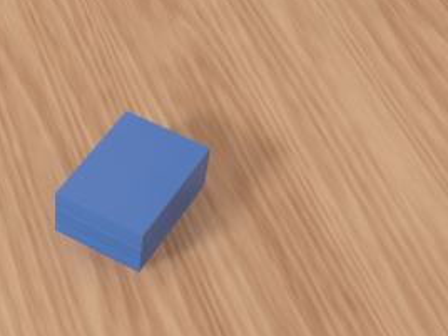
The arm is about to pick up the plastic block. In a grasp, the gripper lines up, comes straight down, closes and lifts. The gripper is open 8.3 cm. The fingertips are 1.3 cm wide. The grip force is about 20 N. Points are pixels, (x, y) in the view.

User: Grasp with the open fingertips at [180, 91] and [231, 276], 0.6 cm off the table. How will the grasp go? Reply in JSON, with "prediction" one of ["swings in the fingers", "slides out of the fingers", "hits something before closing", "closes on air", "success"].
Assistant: {"prediction": "slides out of the fingers"}
